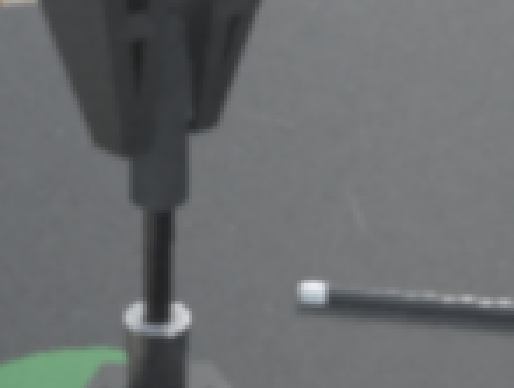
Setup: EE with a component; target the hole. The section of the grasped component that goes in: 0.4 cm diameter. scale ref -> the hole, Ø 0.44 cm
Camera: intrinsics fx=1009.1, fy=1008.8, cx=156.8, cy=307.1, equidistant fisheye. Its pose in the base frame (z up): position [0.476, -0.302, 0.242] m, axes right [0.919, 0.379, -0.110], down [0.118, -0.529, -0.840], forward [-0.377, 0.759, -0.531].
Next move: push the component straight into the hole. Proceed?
Yes. It's lined up and straight, so slide it straight in.

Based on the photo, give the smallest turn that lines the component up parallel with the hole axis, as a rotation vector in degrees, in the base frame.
[0, 0, 0]

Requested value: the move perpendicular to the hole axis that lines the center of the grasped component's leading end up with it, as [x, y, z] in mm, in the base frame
[-0.1, 0.1, 0.0]

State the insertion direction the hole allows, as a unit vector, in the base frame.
[-0.10, -0.04, -0.99]

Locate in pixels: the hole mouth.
(157, 317)

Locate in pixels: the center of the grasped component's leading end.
(158, 317)

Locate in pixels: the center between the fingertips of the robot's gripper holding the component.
(157, 136)

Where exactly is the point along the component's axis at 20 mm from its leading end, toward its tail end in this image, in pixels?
(158, 183)

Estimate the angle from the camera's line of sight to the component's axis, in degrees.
57

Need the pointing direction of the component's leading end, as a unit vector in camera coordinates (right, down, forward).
[0.00, 0.84, 0.54]

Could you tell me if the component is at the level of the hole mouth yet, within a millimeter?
yes

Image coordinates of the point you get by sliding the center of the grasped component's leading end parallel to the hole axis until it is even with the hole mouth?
(158, 318)

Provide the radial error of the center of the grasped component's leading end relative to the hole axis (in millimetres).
0.2
